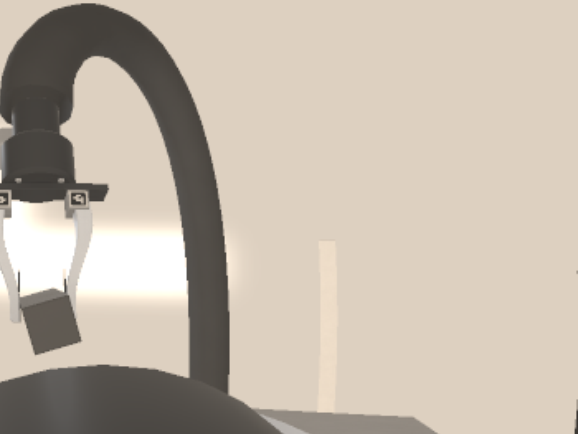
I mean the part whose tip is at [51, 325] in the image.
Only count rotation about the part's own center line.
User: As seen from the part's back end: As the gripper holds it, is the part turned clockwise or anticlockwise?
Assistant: clockwise
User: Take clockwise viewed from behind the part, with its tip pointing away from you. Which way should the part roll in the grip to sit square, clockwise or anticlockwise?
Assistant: anticlockwise
